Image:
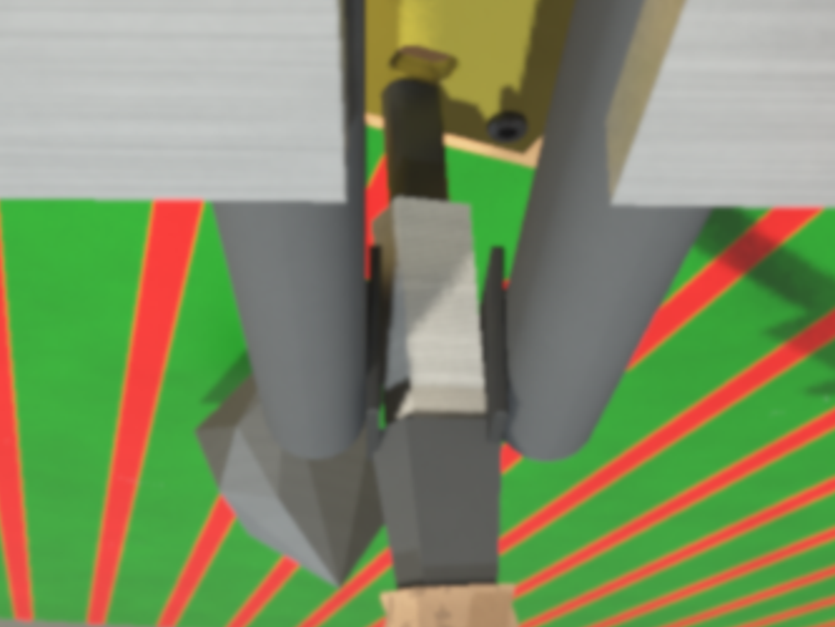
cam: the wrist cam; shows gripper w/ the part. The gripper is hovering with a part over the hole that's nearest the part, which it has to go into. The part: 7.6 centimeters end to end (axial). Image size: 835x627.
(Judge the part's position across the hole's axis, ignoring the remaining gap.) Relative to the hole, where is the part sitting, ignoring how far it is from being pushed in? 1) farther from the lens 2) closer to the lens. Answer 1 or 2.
1
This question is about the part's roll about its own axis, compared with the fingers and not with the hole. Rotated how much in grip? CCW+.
-23.7°
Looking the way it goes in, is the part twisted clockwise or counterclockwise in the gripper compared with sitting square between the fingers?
It's twisted clockwise in the gripper.
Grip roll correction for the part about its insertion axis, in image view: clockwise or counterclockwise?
counterclockwise
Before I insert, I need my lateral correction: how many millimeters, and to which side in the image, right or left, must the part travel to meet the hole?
2 mm, right
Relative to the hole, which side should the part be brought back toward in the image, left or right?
Right
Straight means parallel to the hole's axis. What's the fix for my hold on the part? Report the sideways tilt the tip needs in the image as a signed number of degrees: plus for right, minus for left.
4.0°
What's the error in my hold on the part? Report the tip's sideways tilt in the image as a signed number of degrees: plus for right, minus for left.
-4.0°
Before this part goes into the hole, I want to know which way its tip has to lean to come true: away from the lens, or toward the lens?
Away from the lens
